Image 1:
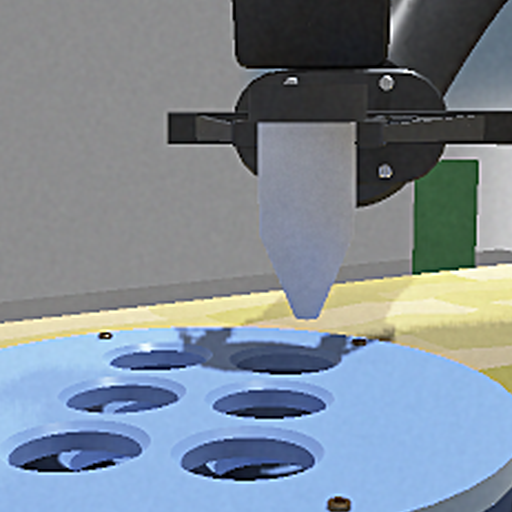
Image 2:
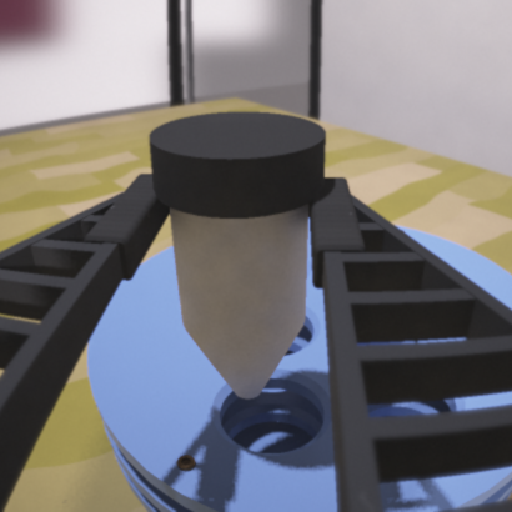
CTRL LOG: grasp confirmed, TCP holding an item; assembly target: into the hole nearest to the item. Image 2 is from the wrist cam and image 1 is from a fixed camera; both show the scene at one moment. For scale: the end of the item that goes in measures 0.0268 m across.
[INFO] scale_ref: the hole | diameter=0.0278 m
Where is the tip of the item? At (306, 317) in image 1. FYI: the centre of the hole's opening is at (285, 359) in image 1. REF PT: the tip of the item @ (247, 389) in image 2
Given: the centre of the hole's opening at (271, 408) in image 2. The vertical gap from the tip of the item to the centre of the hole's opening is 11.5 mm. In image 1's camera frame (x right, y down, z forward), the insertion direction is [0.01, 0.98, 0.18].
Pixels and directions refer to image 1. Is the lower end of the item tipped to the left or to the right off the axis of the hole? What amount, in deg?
0°

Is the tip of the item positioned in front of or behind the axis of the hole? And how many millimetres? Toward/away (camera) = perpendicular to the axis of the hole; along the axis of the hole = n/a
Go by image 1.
Behind, 3.1 mm

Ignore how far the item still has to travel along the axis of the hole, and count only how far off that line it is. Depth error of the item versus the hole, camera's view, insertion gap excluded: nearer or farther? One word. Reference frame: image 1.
farther

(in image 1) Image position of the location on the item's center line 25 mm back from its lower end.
(306, 229)

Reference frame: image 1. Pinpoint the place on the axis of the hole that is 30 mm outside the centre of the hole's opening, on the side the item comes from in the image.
(285, 254)

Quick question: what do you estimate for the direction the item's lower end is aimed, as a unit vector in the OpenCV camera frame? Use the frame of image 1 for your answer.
[0.01, 0.98, 0.18]

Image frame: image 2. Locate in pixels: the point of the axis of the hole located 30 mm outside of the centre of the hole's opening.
(270, 322)

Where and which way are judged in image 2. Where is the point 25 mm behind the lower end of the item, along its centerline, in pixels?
(243, 309)

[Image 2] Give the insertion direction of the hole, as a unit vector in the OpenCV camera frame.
[-0.01, 0.95, 0.30]

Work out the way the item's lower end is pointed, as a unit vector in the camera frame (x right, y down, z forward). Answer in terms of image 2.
[-0.01, 0.95, 0.30]

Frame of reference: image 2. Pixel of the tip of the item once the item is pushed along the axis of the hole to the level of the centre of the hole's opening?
(249, 418)

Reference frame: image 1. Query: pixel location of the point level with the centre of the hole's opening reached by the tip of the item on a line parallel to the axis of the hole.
(306, 356)
